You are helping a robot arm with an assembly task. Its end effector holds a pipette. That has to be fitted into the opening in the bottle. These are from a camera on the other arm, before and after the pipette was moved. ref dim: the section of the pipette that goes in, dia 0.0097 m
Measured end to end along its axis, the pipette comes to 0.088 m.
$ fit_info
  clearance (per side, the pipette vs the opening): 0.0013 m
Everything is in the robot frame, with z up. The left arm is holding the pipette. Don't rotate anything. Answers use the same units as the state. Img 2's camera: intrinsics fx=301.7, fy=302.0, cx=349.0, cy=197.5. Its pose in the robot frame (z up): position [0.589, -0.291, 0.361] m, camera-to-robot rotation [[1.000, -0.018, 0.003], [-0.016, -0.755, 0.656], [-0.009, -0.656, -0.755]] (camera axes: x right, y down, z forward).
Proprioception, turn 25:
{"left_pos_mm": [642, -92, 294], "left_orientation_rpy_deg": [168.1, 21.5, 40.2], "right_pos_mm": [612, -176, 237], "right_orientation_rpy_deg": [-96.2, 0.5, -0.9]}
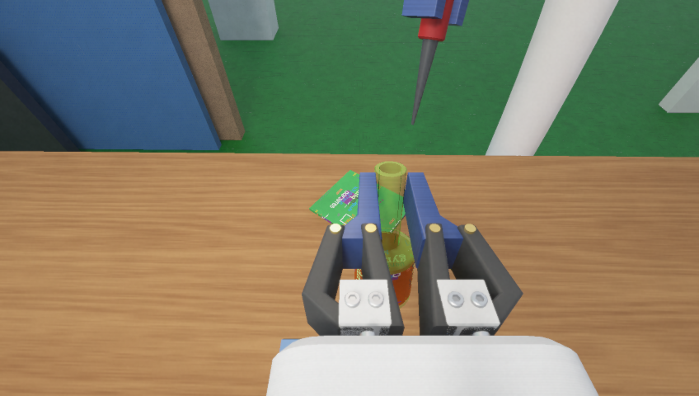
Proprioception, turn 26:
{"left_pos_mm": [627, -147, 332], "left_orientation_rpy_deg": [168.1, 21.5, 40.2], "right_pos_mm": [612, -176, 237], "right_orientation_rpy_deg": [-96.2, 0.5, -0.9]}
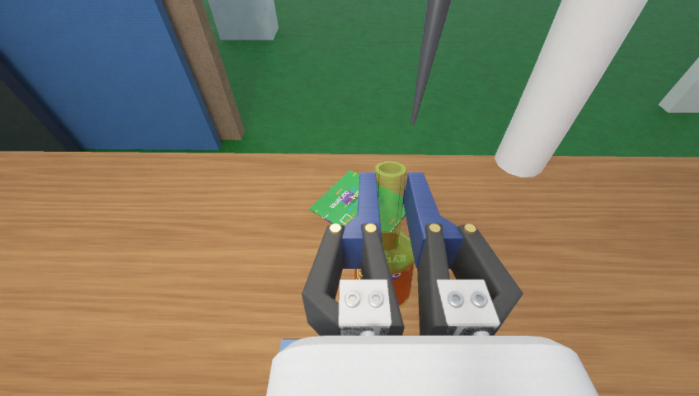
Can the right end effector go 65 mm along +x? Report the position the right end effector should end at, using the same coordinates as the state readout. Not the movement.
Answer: [677, -176, 237]
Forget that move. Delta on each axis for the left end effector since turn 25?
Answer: [-15, -55, 38]
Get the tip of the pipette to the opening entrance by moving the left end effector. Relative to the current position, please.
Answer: [-8, 0, -28]
